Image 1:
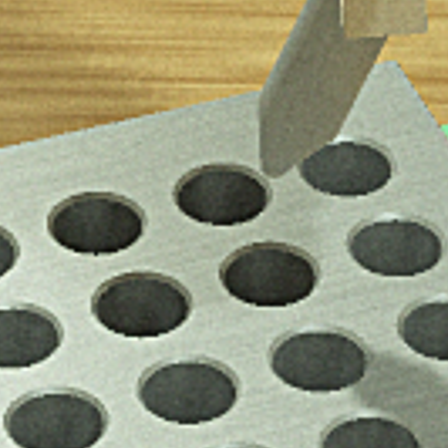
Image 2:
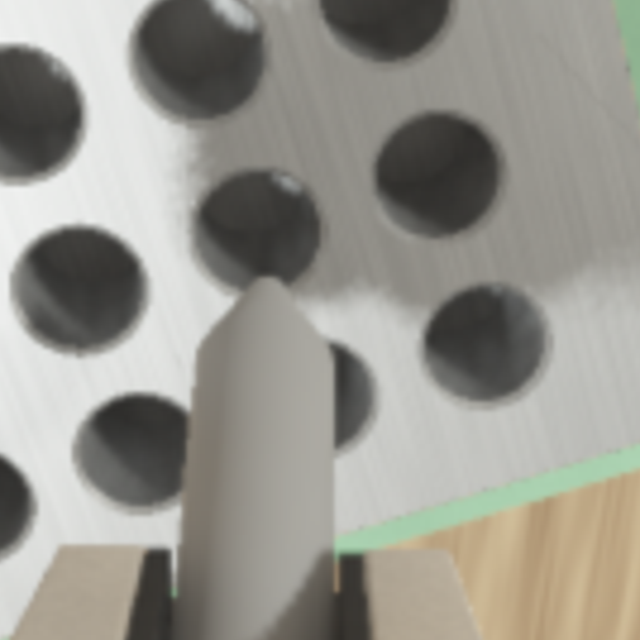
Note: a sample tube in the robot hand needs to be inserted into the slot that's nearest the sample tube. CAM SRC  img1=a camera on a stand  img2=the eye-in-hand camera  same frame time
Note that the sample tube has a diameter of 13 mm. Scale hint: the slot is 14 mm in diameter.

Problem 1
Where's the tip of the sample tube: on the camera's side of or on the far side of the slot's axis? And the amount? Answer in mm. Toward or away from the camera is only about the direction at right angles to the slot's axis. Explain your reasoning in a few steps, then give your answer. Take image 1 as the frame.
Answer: Image 1: tip at [270, 170], slot at [270, 274]
Image 2: tip at [267, 289], slot at [258, 235]
Let g be the gap along the axis, d the offset away from image 1's camera, and s the offset to the right in image 1
s ≈ -0.2 mm
In image 1 it looks 15.4 mm out along the axis: 0.77 g + 0.64 d = 15.4
In image 2 it looks 0.0 mm across the axis (right is positive): 0.98 d - 0.22 s = 0.0
Solving: g = 20.0 mm, d = 0.0 mm
Final answer: 0.0 mm
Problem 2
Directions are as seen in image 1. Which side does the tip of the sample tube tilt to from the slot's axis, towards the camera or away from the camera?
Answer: away
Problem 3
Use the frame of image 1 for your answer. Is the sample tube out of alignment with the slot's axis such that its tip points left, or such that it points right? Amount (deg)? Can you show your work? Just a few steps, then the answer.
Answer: Tip at [270, 170]
20 mm back along its center line: [319, 73]
If it were straight, that would be at [272, 62]
The difference has a component of 47.0 px right
At about 6.87 px/mm, that's 47.0 / 6.87 = 6.8 mm
Its tail end leans asin(6.8 / 20) = 20° that way, so its tip points left
Final answer: left, 20°
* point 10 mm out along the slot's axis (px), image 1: [270, 222]
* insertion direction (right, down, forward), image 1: [0.02, 0.74, 0.67]
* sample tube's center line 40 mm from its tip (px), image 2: [254, 592]
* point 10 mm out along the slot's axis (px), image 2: [262, 261]
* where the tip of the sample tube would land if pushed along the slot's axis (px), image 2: [258, 233]
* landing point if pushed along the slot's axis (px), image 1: [269, 274]
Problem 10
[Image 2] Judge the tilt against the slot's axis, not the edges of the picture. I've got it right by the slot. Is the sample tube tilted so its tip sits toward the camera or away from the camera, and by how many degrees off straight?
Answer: Tip toward the camera, 19°
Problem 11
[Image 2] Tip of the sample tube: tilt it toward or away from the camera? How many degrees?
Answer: Away, 19°
